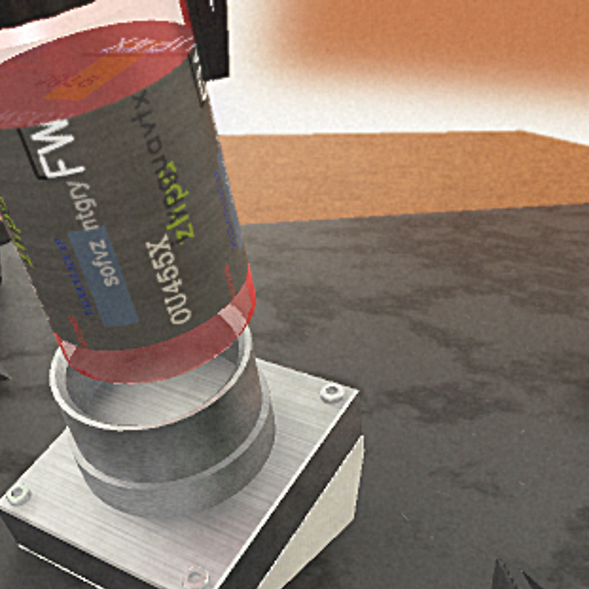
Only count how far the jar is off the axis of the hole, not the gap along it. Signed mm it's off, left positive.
-4.4 mm
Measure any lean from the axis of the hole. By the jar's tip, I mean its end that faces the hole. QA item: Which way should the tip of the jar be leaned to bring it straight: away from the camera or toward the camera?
The tip should be leaned 5° away from the camera.
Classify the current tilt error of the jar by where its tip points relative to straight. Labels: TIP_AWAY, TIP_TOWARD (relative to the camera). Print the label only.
TIP_TOWARD
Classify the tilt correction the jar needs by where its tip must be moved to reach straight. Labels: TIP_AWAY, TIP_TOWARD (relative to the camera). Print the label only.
TIP_AWAY
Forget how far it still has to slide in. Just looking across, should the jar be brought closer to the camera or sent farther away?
farther away
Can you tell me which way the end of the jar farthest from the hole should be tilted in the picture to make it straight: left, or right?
Right
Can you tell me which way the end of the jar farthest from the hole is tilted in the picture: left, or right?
Left
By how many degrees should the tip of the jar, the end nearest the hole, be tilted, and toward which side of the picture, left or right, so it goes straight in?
2° to the left
